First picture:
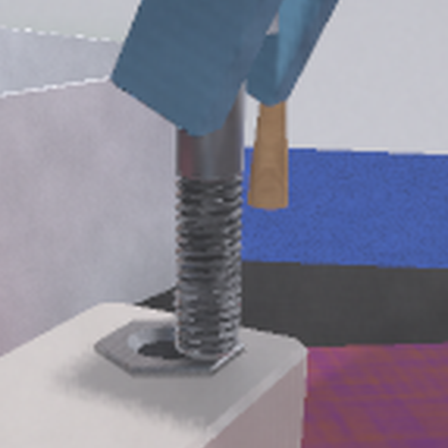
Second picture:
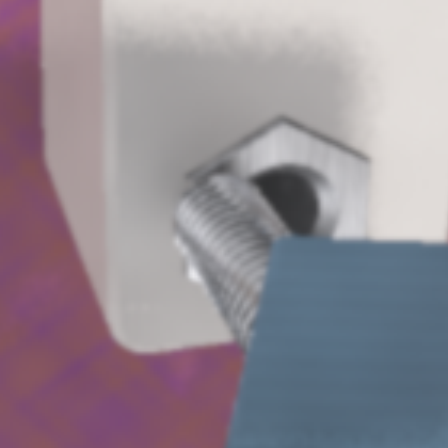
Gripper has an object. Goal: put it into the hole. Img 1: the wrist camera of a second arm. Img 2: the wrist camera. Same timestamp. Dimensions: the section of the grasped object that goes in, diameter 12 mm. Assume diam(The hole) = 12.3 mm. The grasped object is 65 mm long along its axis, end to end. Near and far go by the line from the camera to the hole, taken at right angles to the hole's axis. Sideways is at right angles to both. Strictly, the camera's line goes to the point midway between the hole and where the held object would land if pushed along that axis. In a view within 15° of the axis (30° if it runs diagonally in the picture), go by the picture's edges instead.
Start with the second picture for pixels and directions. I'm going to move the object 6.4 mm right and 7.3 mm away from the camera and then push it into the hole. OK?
Yes. It's already straight, so go ahead.
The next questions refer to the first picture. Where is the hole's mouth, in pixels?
(170, 342)
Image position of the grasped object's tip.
(206, 347)
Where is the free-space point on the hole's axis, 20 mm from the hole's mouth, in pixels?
(171, 237)
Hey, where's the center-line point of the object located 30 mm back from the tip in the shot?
(209, 180)
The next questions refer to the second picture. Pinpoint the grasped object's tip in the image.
(216, 214)
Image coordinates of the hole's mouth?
(280, 220)
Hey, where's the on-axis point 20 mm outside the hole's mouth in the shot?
(338, 300)
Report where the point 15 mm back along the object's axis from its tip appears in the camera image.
(255, 273)
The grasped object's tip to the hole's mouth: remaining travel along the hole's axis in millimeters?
2.0 mm
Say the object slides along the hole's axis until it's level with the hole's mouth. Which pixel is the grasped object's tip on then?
(212, 207)
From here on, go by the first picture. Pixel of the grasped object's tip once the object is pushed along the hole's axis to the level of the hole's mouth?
(206, 357)
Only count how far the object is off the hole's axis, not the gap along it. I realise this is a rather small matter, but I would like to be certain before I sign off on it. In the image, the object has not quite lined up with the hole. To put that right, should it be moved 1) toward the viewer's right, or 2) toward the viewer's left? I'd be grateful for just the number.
2
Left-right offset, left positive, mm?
-6.8 mm
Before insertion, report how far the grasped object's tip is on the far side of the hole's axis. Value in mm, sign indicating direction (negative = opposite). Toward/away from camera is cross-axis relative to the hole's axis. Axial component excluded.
-6.9
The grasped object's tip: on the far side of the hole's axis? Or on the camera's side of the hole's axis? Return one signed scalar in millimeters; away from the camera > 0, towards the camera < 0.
-6.9
